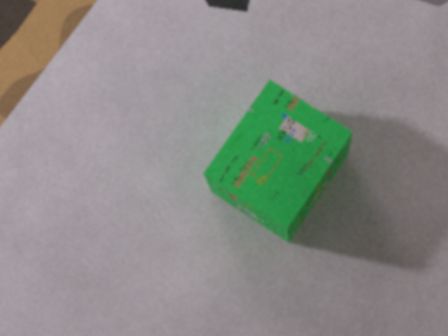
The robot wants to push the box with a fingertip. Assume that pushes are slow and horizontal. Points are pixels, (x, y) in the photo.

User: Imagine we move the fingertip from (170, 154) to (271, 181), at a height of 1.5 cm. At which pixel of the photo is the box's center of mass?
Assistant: (279, 163)

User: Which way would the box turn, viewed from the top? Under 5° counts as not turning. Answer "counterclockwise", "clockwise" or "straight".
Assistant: counterclockwise
